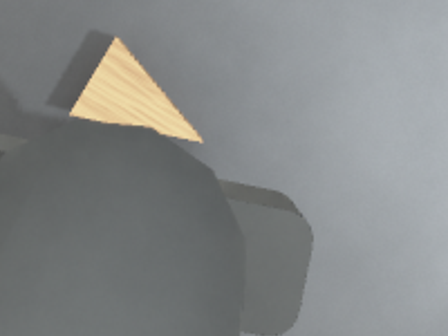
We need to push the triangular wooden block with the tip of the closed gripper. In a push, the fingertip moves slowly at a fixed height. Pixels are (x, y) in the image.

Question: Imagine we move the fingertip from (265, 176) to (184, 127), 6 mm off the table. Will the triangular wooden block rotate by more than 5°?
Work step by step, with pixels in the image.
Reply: In the image, it goes mostly left.
The center of mass is at (130, 96).
The push's line passes through the center of mass.
Pushing left, through the center of mass, slides it with almost no turn.
Answer: No.
